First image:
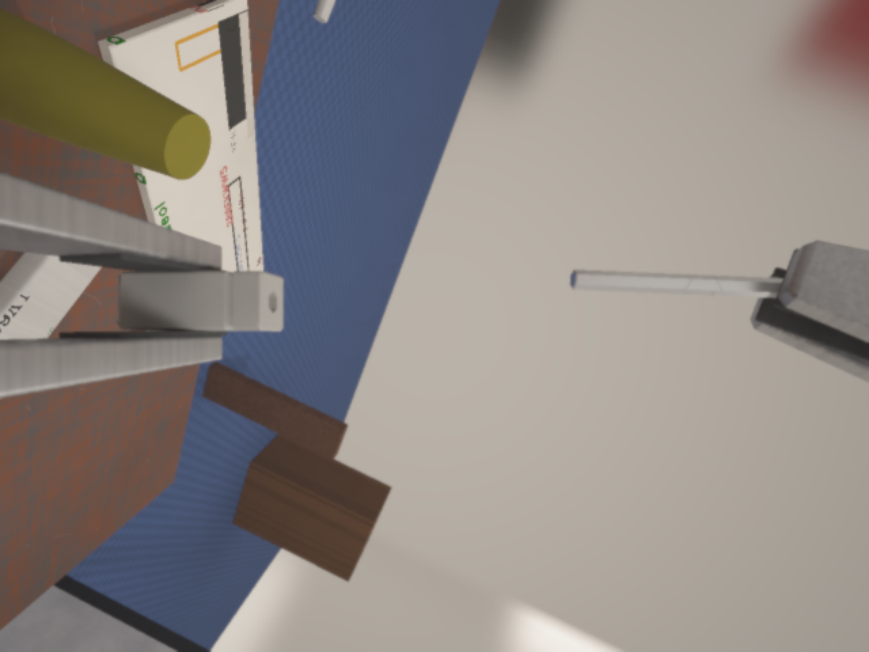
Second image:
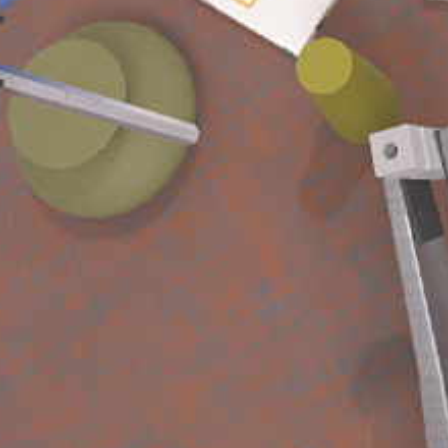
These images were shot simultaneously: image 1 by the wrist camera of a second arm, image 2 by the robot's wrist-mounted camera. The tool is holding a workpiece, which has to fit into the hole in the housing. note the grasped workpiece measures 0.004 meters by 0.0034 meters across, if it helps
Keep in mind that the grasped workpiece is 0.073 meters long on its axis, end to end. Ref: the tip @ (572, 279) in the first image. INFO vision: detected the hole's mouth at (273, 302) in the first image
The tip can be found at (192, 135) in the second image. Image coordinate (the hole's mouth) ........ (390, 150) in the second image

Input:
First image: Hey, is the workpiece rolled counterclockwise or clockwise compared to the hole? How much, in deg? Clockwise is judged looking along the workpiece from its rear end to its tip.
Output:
Hard to tell from this view: somewhere between 6° clockwise and 25° counterclockwise. I'd look again from closer, or from another side.
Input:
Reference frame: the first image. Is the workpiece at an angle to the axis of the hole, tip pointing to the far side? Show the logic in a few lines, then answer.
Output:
If it were straight, the workpiece would be seen about 100° from end-on
It's seen about 109° from end-on
Its rear end leans 109 - 100 = 9° to the far side, so its tip points to the near side
Final answer: no
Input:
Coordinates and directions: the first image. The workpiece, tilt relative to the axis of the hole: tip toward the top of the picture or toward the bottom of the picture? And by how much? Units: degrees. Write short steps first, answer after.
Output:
Tip at (572, 279)
30 mm back along its center line: (721, 285)
If it were straight, that would be at (734, 278)
The difference has a component of 6.5 px toward the bottom of the picture
At about 5.19 px/mm, that's 6.5 / 5.19 = 1.3 mm
Its rear end leans asin(1.3 / 30) = 2° that way, so its tip points toward the top of the picture
Final answer: 2° up
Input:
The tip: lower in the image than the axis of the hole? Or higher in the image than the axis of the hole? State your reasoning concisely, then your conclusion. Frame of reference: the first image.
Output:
Tip at (572, 279), hole at (273, 302)
Gap along the axis ≈ 60.0 mm
Pushed straight in, it lands at (274, 281)
Its miss has a component of 21.1 px toward the top of the picture
Scale that way ≈ 4.9 px/mm
Offset = 21.1 / 4.9 = 4.3 mm
Final answer: higher
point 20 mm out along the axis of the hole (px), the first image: (369, 302)
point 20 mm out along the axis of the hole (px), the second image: (341, 146)
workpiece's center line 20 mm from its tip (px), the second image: (102, 108)
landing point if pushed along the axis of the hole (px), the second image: (375, 152)
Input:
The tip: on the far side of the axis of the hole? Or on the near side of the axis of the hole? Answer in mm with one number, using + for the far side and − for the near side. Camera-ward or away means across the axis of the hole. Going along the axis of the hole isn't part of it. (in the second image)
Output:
4.4
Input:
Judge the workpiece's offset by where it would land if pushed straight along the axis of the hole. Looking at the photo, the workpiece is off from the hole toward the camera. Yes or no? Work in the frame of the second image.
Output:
No
